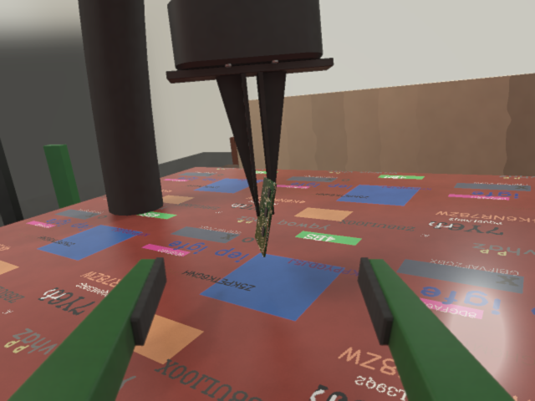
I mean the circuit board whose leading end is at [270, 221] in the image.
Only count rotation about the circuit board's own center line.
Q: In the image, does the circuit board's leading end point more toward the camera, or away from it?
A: Toward
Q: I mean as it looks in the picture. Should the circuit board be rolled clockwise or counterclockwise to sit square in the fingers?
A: Counterclockwise
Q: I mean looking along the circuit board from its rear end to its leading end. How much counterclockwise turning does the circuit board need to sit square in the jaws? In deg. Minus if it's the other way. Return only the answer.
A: -15
